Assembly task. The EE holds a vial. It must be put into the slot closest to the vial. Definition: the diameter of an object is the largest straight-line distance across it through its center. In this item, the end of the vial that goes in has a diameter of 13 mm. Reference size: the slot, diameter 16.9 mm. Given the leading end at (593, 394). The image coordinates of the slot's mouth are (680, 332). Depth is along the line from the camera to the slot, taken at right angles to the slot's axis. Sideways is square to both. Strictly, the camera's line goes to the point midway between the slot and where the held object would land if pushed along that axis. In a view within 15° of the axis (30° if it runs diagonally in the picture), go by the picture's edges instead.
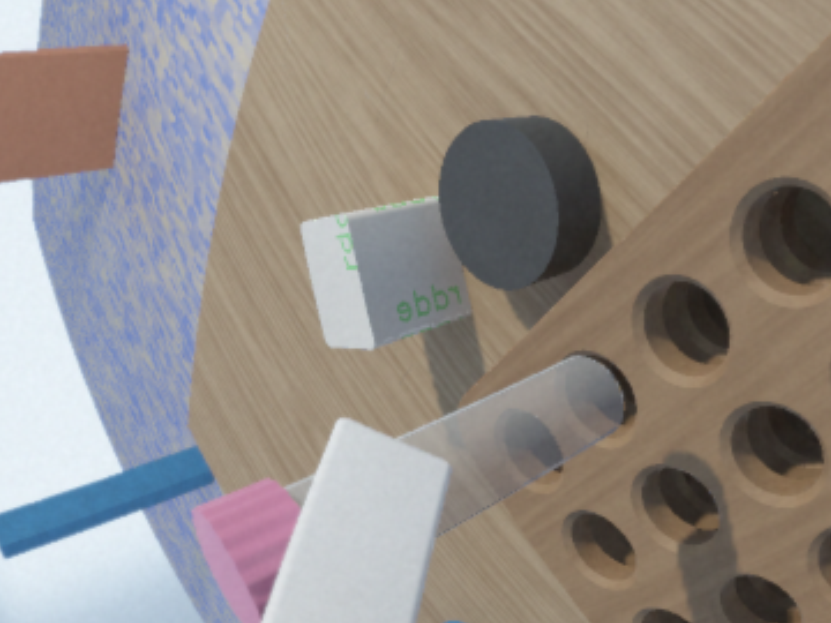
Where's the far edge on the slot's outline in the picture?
(646, 351)
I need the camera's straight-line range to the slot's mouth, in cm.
12.2 cm
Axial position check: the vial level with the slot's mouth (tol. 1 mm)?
no
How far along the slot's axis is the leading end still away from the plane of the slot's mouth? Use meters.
0.0185 m
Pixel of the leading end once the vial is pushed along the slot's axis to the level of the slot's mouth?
(660, 355)
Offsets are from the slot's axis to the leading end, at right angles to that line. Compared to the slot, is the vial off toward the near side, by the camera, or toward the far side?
Toward the far side, 6.2 mm.
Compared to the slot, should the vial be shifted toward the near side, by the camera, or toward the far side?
Toward the near side, 6.2 mm.
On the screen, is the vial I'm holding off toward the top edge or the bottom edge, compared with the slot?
bottom
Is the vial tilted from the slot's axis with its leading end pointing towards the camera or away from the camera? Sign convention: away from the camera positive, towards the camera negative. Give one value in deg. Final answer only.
-3
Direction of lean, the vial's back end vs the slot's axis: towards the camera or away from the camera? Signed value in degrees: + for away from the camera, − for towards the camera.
3
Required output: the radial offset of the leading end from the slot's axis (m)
0.0064 m
